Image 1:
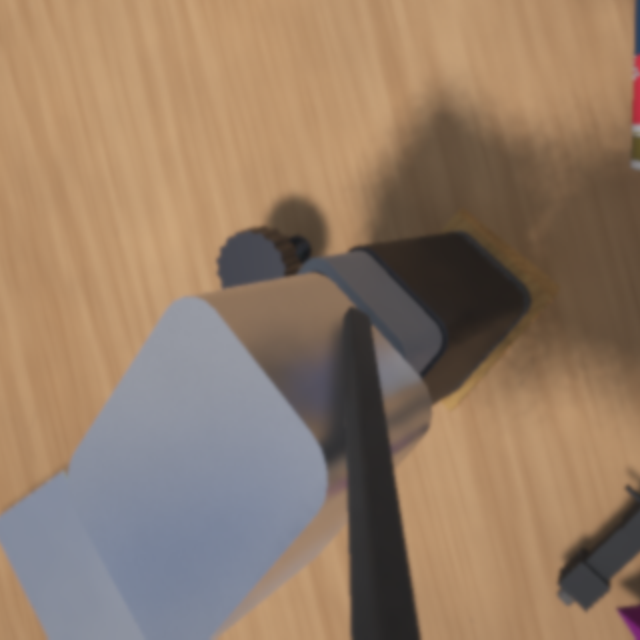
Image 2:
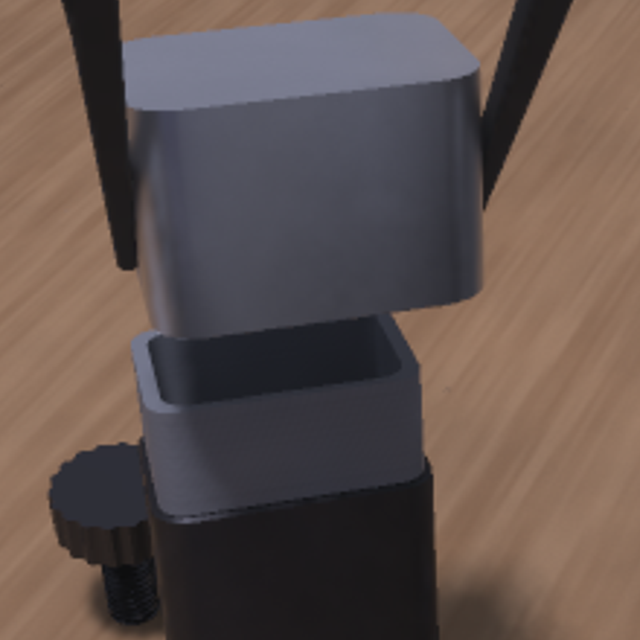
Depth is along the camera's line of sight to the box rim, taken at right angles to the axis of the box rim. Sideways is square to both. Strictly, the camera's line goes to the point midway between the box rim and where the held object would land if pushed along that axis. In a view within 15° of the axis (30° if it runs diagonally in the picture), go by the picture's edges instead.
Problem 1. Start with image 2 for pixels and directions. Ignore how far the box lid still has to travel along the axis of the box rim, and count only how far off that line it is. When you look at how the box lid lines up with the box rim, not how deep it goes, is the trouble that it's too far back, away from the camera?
No
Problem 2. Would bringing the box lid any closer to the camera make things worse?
Yes
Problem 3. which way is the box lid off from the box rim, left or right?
right
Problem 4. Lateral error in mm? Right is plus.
7 mm
